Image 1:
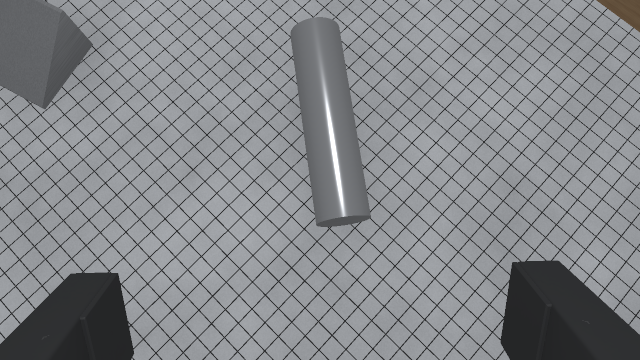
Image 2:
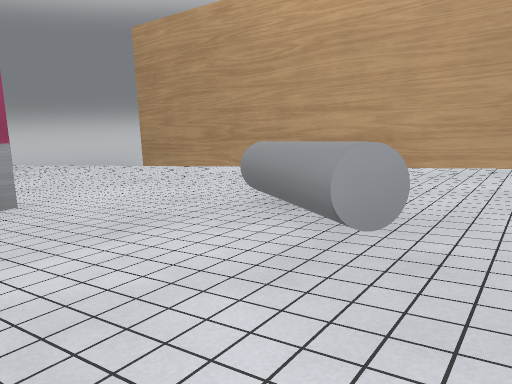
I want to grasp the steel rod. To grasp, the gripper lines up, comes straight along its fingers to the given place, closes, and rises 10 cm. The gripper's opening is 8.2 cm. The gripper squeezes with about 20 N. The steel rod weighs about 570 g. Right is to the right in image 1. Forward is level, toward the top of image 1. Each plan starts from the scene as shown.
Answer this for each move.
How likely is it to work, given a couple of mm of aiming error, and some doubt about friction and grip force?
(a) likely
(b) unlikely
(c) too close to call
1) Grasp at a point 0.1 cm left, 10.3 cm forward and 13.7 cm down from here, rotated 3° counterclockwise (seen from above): a
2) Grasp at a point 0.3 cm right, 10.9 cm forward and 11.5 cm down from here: b
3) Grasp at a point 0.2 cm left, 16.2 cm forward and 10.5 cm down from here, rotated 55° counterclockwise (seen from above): b
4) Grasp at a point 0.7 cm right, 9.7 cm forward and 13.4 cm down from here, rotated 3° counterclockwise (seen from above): a
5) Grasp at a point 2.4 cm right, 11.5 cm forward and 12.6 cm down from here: a
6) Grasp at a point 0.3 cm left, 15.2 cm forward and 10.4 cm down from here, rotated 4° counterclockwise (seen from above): b
